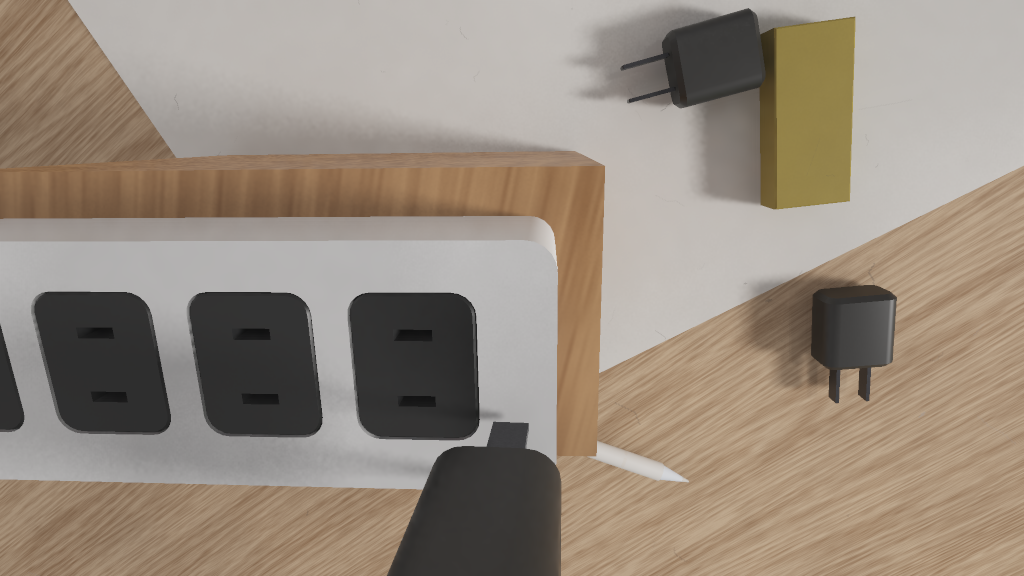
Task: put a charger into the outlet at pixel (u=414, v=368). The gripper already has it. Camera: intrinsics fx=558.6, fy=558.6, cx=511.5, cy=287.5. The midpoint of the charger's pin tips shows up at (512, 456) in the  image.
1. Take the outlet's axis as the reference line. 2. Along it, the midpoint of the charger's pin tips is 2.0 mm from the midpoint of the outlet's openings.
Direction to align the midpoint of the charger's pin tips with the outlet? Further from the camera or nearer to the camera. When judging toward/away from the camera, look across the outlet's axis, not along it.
nearer

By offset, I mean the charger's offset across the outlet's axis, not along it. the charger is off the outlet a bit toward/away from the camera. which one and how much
away, 10 mm

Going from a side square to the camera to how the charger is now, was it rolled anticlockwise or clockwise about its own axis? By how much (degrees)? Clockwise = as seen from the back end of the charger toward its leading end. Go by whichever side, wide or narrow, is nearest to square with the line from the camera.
anticlockwise, 11°

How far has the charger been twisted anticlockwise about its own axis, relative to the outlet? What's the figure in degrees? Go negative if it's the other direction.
0

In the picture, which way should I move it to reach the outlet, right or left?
left

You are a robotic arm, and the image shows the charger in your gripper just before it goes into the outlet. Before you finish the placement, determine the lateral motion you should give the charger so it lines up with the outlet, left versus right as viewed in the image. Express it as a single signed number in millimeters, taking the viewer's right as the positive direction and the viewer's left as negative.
-21 mm

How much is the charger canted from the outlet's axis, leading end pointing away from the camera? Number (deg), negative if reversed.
-1

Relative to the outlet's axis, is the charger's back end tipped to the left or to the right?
left
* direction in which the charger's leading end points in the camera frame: [0.11, -0.27, 0.96]
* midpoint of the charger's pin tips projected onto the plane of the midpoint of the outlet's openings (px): (512, 450)
